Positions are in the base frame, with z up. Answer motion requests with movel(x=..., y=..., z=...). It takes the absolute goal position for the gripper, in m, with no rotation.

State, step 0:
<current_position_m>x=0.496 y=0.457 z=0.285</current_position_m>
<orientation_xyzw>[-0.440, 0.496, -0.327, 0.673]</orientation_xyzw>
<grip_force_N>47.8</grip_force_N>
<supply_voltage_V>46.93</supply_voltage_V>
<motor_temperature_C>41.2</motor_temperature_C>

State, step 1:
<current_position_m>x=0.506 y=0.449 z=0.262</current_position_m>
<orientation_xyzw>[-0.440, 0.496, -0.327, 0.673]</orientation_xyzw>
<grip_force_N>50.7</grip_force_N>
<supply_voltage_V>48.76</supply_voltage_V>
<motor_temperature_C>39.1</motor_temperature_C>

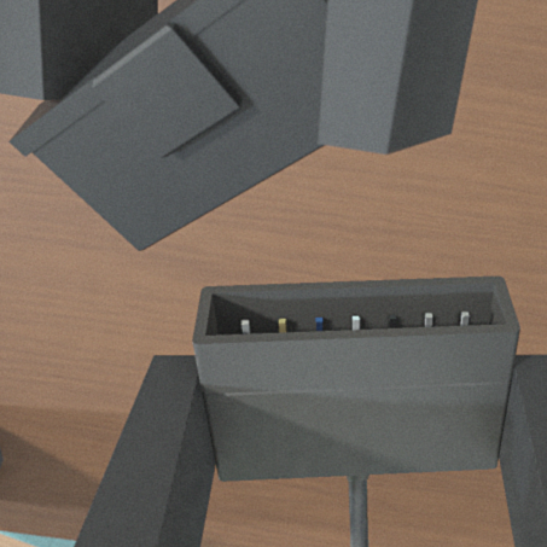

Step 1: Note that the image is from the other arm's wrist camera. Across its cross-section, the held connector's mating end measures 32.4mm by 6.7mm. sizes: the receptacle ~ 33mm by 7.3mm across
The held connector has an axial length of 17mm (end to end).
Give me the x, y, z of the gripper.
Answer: x=0.506 y=0.449 z=0.262

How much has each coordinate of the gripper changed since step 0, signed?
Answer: x=0.010 y=-0.008 z=-0.023
